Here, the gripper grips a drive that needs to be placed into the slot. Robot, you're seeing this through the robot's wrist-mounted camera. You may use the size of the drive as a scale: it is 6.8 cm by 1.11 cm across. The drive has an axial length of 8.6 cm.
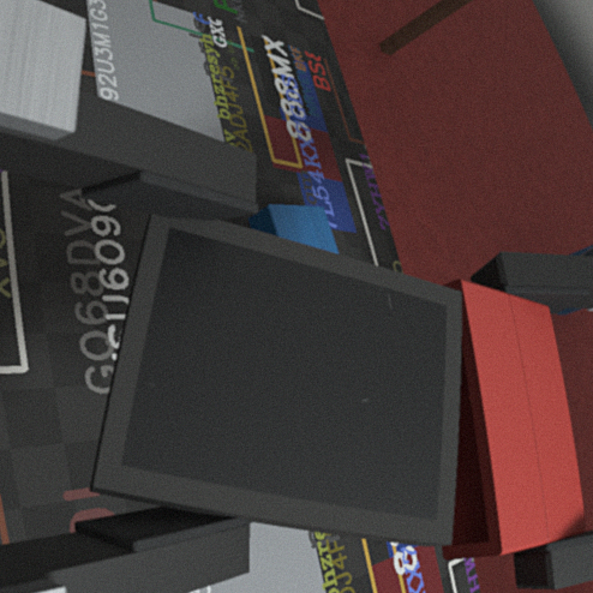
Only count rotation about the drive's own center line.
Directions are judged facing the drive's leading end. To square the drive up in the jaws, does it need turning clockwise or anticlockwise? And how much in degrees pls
17° anticlockwise
